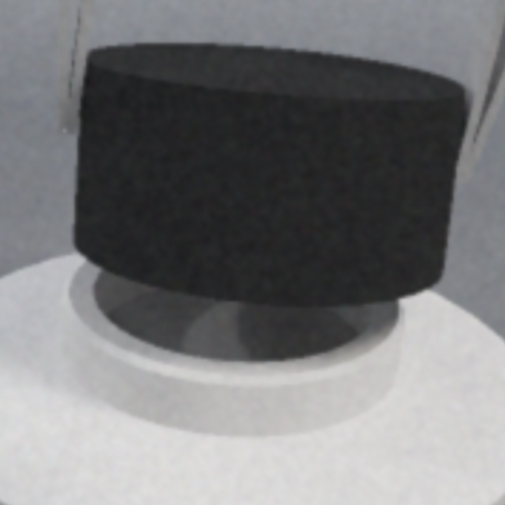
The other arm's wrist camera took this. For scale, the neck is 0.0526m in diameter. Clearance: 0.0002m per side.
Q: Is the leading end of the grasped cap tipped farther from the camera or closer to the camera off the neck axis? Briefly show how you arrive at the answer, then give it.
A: Leading end at [258, 250]
20 mm back along its center line: [269, 120]
If it were straight, that would be at [268, 125]
The difference has a component of 7.4 px farther from the camera
At about 2.2 px/mm, that's 7.4 / 2.2 = 3.4 mm
Its back end leans asin(3.4 / 20) = 10° that way, so its leading end points closer to the camera
Answer: closer
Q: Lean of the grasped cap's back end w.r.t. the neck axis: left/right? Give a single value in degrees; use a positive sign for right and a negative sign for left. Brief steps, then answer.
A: Leading end at [258, 250]
20 mm back along its center line: [269, 120]
If it were straight, that would be at [268, 125]
The difference has a component of 1.4 px right
At about 6.86 px/mm, that's 1.4 / 6.86 = 0.2 mm
Its back end leans asin(0.2 / 20) = 1° that way, so its leading end points left
Answer: 1
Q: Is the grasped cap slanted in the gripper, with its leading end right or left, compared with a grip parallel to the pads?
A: right
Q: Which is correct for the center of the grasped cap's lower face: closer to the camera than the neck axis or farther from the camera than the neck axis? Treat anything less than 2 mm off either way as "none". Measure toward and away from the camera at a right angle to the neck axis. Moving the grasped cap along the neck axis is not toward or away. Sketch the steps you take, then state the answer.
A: Leading end at [258, 250], neck at [234, 293]
Gap along the axis ≈ 7.0 mm
Pushed straight on, it lands at [255, 292]
Its miss has a component of 2.7 px farther from the camera
Scale that way ≈ 2.87 px/mm
Offset = 2.7 / 2.87 = 0.9 mm
Answer: none
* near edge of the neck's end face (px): [227, 374]
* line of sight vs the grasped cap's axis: 75°
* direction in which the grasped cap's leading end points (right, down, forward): [-0.07, 0.93, 0.36]
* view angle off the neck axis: 64°
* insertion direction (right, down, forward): [-0.04, 0.86, 0.51]
